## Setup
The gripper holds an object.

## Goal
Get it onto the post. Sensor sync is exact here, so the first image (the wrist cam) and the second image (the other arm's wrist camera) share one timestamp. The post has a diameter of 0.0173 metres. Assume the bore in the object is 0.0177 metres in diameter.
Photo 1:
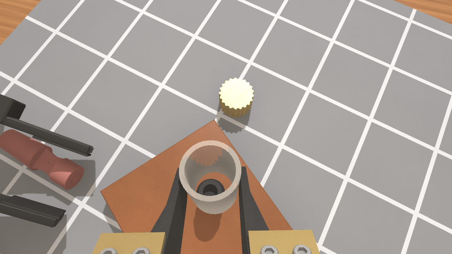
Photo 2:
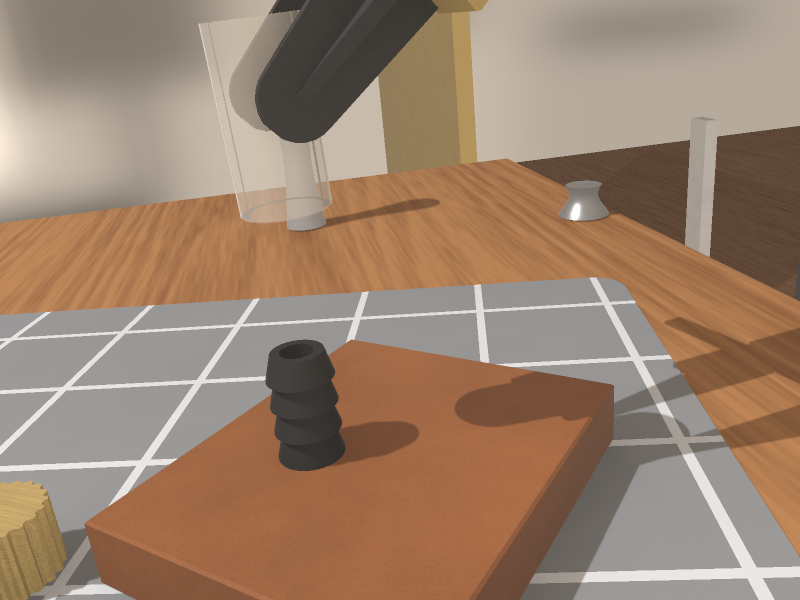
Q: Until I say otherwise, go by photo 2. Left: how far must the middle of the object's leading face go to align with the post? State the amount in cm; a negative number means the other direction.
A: 0.3
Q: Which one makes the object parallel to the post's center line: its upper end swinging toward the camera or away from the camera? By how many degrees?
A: Away, 1°
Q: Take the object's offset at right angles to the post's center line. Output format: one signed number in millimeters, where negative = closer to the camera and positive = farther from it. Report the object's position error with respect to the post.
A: 4
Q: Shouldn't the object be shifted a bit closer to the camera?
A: Yes
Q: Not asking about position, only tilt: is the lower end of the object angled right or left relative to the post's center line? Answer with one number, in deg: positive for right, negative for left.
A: 2
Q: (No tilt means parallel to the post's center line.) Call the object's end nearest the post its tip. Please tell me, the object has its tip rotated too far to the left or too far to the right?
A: Too far to the right.
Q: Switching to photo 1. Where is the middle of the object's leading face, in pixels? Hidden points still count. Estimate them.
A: [214, 190]
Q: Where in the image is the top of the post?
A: [210, 191]
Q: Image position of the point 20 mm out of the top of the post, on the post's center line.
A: [209, 186]
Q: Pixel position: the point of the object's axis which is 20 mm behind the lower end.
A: [212, 182]
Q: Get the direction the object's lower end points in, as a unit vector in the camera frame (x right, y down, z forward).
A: [0.00, 0.36, 0.93]
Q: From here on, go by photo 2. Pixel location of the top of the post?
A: [296, 351]
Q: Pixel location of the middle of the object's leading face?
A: [286, 209]
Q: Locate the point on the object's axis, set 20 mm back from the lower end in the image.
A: [270, 122]
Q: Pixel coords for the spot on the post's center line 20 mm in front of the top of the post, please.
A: [284, 273]
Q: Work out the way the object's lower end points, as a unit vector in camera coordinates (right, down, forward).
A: [0.13, 0.91, 0.38]
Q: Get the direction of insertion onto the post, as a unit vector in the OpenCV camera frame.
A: [0.09, 0.93, 0.36]
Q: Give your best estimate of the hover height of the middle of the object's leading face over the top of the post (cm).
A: 3.4 cm
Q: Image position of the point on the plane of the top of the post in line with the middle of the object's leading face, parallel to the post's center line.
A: [306, 343]
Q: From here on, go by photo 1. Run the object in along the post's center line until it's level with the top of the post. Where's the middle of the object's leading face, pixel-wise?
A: [215, 198]
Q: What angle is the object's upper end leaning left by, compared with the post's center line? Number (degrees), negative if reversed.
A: 1
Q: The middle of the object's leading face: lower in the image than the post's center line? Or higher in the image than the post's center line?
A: Lower
